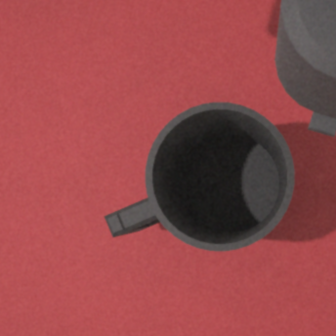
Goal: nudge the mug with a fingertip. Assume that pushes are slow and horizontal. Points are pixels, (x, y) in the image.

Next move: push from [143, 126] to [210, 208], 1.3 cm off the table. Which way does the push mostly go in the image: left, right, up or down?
down

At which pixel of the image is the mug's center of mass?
[217, 185]

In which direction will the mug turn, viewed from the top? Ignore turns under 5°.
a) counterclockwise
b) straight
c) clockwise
a
